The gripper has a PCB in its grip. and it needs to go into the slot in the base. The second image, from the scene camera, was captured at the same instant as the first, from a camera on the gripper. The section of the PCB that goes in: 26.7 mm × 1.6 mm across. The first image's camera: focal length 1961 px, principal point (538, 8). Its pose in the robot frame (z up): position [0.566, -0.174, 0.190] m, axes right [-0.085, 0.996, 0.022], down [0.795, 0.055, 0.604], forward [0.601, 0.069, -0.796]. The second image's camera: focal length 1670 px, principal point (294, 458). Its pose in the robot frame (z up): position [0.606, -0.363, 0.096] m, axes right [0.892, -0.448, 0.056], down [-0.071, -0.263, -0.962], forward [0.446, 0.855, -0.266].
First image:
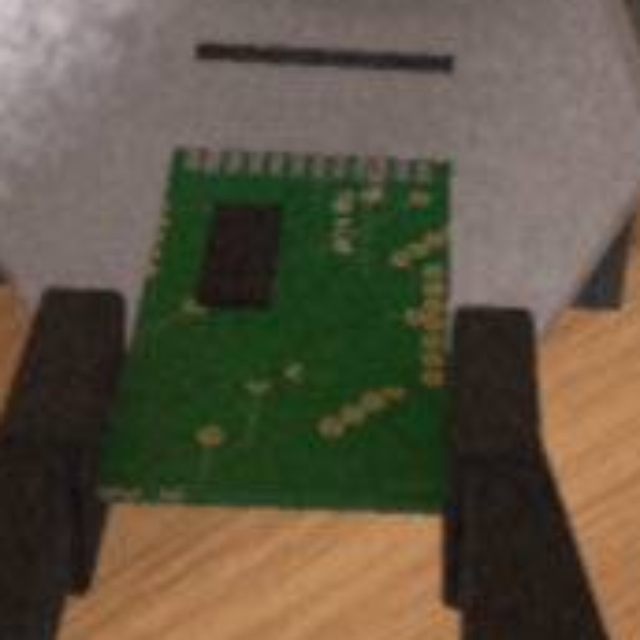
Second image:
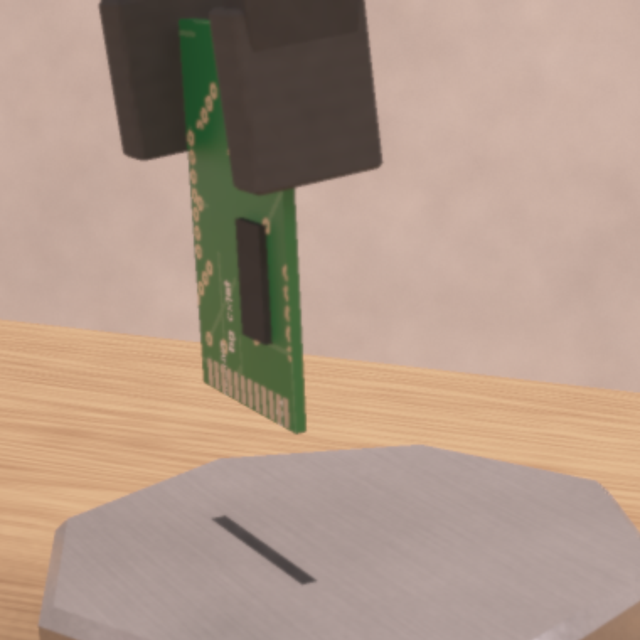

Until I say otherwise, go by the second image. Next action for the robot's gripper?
It's lined up and straight, so slide it straight in.

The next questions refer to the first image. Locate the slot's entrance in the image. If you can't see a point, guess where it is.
(325, 57)

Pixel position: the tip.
(313, 159)

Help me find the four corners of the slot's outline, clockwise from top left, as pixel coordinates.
(194, 42), (455, 55), (453, 73), (194, 59)

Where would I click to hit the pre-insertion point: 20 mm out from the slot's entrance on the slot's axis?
(312, 166)

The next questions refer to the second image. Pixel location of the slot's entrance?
(261, 548)

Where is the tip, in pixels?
(252, 406)

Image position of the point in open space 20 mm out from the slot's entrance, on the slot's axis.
(252, 398)

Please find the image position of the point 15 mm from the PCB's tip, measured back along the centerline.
(245, 288)

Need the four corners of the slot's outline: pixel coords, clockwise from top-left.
(210, 518), (225, 515), (318, 581), (302, 585)

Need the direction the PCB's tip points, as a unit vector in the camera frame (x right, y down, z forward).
[0.05, 0.95, 0.32]

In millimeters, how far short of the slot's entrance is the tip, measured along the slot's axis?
19 mm

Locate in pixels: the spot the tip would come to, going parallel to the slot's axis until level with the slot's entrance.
(260, 548)

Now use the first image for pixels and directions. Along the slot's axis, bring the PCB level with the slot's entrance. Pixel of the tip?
(325, 57)
